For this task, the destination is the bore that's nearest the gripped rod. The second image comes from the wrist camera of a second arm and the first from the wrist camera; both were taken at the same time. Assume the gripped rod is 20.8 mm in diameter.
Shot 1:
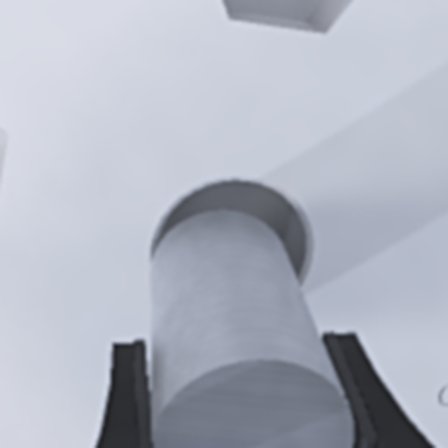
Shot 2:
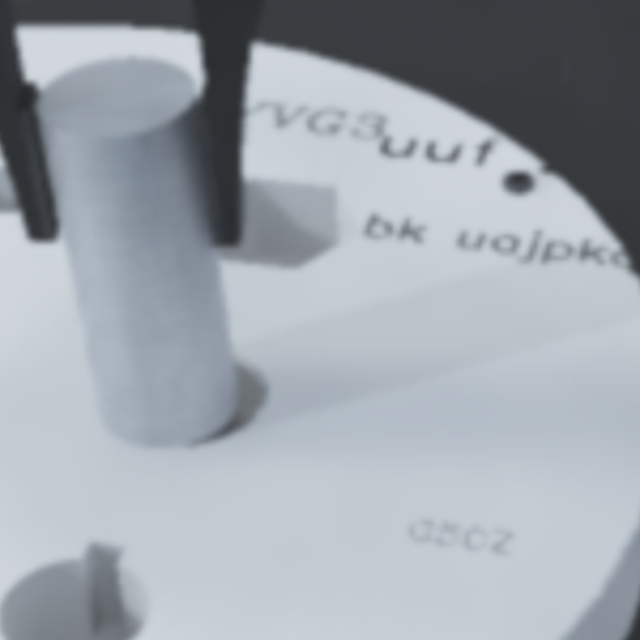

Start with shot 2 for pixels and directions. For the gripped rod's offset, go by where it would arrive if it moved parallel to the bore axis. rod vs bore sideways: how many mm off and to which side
2.6 mm, left

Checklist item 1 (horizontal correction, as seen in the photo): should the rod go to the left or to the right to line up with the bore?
Right

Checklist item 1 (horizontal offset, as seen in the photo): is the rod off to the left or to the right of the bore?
Left

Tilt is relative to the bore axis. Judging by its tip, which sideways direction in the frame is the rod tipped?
Right

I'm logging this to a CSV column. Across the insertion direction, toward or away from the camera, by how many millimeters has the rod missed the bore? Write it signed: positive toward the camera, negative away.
2.7
